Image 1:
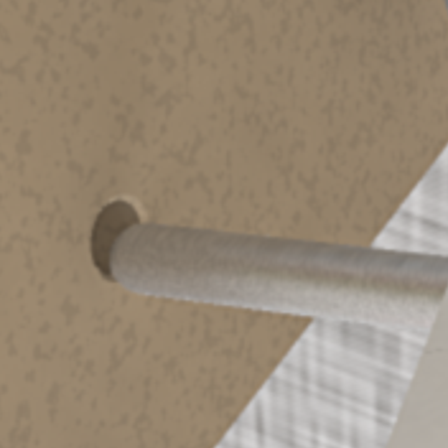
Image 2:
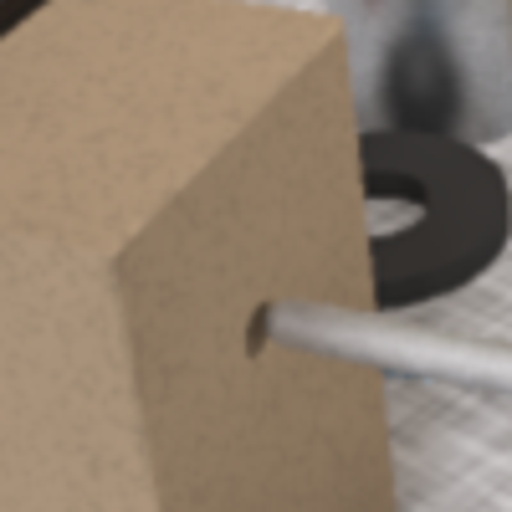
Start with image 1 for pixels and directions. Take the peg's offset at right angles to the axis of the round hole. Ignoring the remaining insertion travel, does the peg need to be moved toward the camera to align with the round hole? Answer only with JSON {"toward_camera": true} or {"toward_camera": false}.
{"toward_camera": false}
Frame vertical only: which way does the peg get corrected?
Toward the top
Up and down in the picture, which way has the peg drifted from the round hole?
Down
